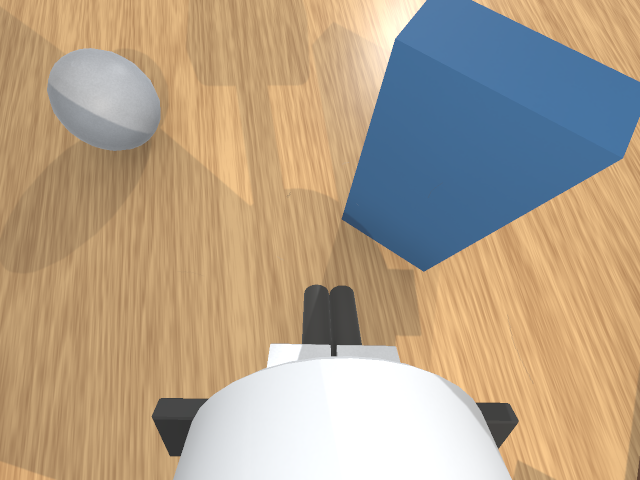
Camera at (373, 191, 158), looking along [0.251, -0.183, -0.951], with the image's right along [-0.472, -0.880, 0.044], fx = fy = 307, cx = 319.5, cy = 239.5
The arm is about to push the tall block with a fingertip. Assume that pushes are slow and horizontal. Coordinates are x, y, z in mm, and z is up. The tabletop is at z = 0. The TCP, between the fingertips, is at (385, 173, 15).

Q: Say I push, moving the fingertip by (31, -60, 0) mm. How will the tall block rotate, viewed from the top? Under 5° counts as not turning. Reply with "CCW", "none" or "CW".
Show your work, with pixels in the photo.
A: The push goes from (328, 297) to (400, 191).
In the photo, it goes mostly up.
The center of mass is at (428, 182). Projected to the push's height, it's at (399, 219).
The push's line passes left of the center of mass.
Pushing up, left of the center of mass, turns it clockwise.
Answer: CW

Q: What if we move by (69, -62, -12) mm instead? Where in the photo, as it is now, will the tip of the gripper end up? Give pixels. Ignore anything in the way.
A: (362, 148)

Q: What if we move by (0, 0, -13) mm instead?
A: (326, 301)

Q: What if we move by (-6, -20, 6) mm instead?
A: (374, 287)

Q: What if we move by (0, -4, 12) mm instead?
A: (338, 289)

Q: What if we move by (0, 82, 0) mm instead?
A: (154, 391)
